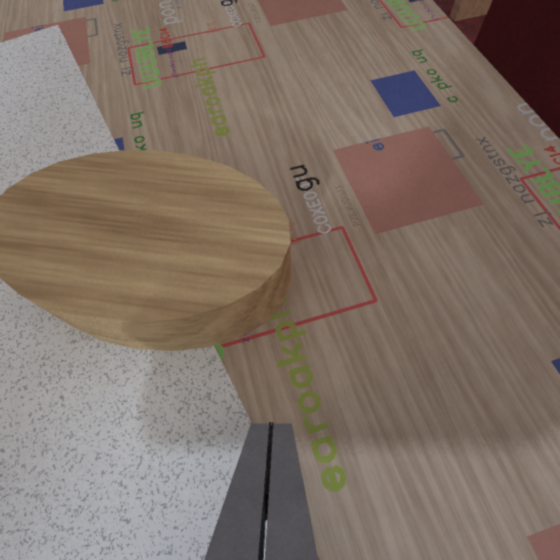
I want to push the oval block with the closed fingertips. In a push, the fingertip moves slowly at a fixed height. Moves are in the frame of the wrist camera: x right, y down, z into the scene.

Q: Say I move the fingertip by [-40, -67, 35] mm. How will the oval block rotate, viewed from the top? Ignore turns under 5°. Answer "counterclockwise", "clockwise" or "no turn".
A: counterclockwise
